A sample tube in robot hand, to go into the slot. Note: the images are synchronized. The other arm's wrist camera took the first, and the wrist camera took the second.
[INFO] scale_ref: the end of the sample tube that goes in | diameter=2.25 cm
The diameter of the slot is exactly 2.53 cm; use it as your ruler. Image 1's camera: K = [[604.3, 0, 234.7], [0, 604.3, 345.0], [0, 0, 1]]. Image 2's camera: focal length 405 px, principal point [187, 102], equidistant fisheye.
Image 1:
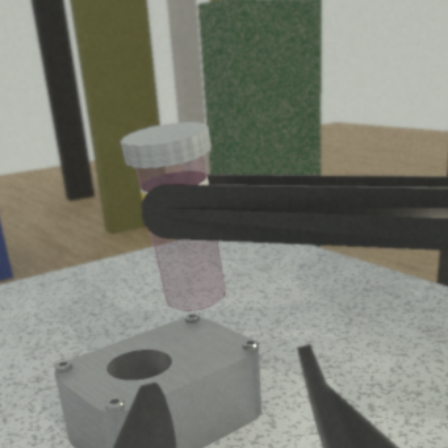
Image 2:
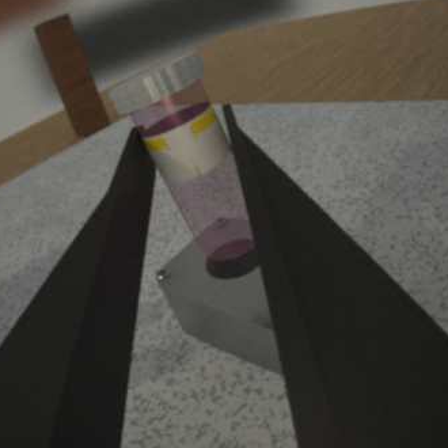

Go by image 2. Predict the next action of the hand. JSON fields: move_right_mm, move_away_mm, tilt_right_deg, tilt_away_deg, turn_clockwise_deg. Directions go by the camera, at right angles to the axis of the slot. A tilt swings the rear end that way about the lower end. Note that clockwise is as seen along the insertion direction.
{"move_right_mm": -2.1, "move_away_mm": 24.2, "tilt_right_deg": 6, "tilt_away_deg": -5, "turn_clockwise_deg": 0}
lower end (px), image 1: [196, 297]
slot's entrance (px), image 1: [139, 364]
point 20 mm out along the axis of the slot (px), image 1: [132, 317]
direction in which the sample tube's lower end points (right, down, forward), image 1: [0.14, 0.84, 0.52]
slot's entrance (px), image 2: [235, 258]
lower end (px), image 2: [234, 239]
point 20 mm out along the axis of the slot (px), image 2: [220, 219]
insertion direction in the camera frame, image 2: [0.33, 0.91, 0.24]
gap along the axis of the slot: 25.6 mm
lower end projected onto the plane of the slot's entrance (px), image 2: [254, 293]
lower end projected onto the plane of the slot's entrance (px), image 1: [202, 358]
